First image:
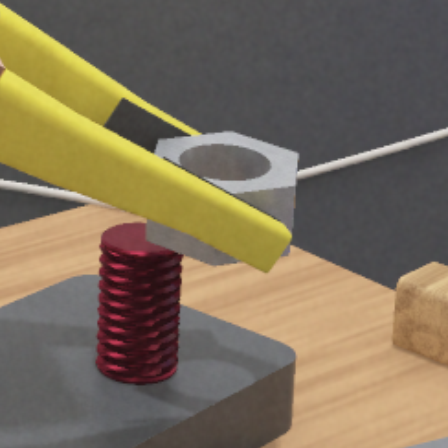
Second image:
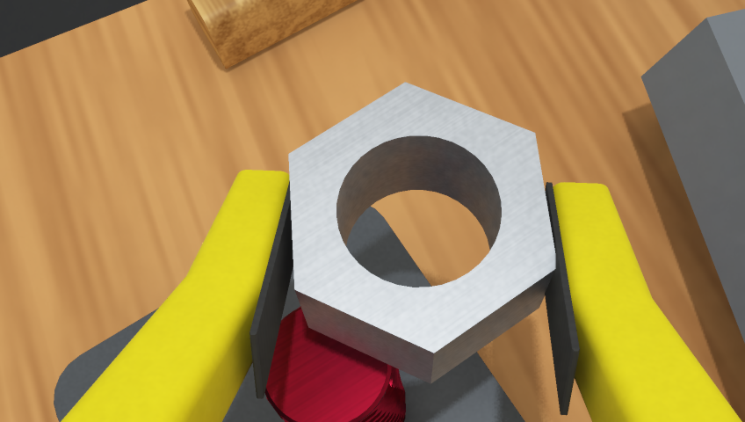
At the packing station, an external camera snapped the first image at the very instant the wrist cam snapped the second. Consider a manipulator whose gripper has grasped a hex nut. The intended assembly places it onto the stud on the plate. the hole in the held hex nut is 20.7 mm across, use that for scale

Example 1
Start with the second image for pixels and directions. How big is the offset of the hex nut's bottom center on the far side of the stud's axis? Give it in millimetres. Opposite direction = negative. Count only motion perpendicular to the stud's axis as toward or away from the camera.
9.1

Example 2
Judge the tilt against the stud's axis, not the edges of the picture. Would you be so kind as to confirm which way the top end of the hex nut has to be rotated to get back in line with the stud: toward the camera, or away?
Away
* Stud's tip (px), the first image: [141, 237]
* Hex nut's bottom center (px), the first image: [220, 231]
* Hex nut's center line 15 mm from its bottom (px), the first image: [224, 170]
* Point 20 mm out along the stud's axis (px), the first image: [145, 155]
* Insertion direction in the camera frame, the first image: [-0.02, 0.97, 0.25]
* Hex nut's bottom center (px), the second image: [417, 255]
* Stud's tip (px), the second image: [325, 363]
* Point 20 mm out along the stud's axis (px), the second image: [301, 323]
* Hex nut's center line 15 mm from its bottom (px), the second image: [418, 214]
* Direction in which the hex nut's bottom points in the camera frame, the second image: [0.04, 0.39, 0.92]
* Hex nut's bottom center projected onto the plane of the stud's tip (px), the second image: [419, 269]
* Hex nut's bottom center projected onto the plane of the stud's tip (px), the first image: [219, 254]
